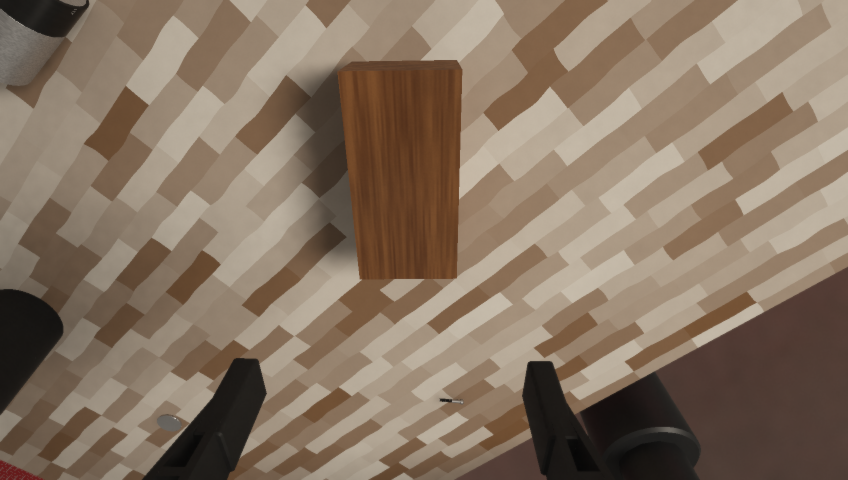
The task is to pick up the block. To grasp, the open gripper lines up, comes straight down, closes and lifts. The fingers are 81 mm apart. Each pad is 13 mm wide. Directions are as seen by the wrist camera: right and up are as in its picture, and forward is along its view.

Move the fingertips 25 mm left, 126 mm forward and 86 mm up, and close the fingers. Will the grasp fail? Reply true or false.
true
